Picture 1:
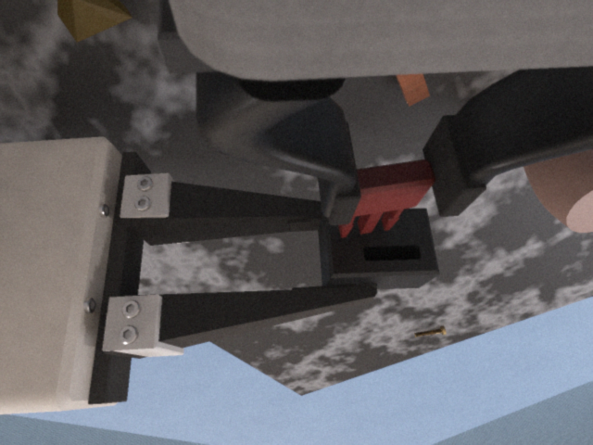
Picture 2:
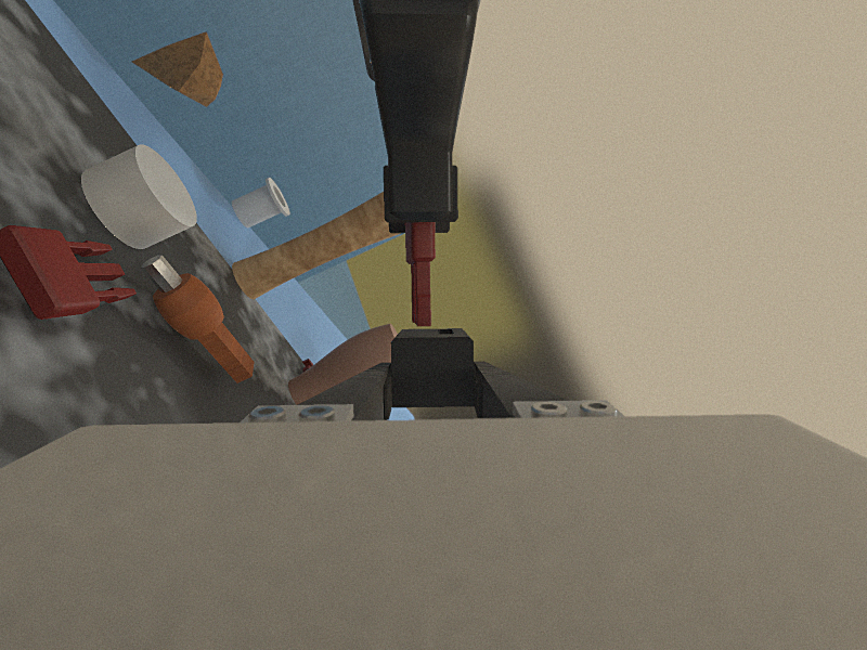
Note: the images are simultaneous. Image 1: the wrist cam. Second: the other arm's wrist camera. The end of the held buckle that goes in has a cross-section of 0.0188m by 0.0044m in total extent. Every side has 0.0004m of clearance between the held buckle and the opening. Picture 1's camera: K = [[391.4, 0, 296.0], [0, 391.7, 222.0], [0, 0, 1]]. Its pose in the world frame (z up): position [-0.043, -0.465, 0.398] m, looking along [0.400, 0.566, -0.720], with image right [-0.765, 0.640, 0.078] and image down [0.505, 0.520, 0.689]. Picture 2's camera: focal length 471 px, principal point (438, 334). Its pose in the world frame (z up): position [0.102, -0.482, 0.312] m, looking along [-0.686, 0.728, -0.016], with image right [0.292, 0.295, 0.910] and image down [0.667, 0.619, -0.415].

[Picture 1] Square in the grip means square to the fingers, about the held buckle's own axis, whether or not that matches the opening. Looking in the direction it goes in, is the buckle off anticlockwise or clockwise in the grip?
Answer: anticlockwise
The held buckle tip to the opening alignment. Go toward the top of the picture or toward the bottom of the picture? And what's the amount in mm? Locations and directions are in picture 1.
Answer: Down, 7.7 mm
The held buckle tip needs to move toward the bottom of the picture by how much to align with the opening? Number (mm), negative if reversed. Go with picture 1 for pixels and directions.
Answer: 7.7
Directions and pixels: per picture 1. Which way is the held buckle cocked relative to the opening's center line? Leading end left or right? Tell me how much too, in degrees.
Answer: Right, 1.1°
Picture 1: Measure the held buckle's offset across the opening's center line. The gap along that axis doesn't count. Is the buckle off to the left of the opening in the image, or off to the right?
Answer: It's off to the left.
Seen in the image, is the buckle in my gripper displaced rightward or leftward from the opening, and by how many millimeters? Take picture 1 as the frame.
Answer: Leftward, 9.9 mm
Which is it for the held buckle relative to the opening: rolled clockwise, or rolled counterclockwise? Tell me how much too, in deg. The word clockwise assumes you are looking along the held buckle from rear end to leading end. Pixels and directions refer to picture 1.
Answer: Counterclockwise, 7.7°
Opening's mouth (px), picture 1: (392, 253)
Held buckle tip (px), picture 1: (364, 227)
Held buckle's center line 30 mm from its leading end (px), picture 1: (386, 185)
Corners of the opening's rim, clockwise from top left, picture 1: (362, 246), (419, 245), (421, 259), (364, 261)
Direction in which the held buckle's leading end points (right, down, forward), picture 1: [-0.04, 0.39, 0.92]
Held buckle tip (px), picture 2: (421, 324)
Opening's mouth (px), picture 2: (445, 331)
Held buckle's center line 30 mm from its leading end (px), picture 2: (419, 230)
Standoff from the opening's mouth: 3.3 mm
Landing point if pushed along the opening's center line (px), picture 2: (421, 334)
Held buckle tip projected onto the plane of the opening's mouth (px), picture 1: (362, 231)
